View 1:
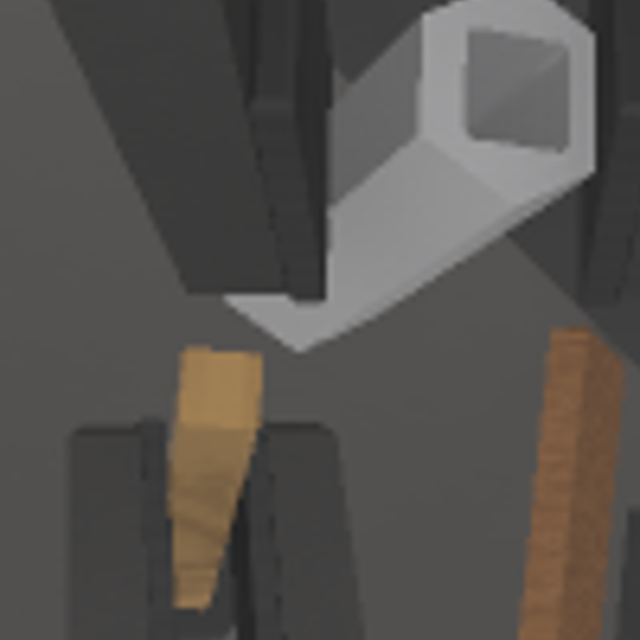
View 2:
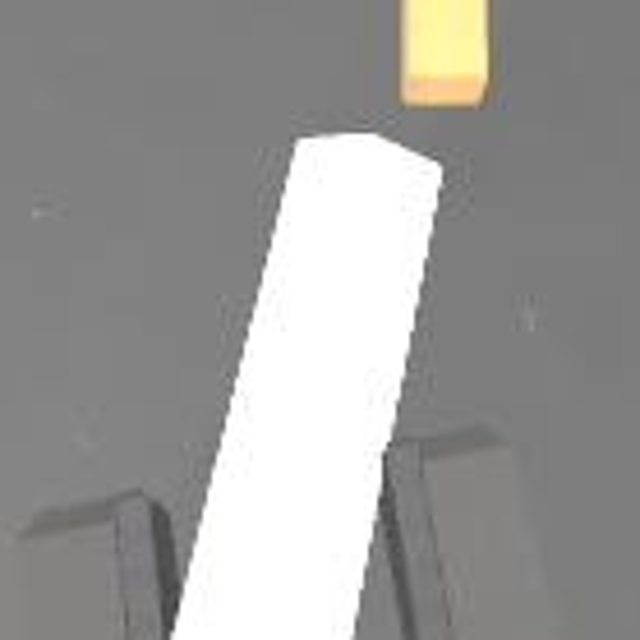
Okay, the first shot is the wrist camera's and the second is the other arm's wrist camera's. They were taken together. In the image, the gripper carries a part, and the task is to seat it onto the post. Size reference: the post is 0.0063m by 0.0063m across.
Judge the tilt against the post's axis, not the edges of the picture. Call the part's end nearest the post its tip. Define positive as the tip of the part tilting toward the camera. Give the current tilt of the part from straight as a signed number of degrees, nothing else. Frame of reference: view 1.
-4

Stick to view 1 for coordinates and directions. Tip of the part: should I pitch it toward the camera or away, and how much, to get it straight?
Toward, 4°

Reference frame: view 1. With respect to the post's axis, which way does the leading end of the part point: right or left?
left

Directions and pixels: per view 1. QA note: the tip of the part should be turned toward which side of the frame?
Right

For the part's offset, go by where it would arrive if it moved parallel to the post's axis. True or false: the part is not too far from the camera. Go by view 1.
False

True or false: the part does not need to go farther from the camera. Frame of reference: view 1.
True
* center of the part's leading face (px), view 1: [299, 266]
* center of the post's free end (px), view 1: [221, 389]
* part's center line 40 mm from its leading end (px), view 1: [499, 105]
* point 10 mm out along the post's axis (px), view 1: [229, 346]
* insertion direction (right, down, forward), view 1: [-0.18, 0.22, 0.96]
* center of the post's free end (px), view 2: [444, 90]
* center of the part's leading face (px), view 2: [369, 167]
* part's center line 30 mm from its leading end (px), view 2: [291, 521]
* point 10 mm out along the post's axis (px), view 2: [447, 209]
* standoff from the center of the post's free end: 4 mm
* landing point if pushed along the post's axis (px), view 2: [369, 127]
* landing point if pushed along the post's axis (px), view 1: [295, 283]

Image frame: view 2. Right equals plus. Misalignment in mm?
-6 mm

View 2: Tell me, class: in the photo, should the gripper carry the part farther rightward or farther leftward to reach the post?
It should carry it farther rightward.

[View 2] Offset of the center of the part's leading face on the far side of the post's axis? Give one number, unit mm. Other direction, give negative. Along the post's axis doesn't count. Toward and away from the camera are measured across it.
9

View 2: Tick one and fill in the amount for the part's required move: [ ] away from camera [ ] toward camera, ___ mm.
Toward camera, 9 mm
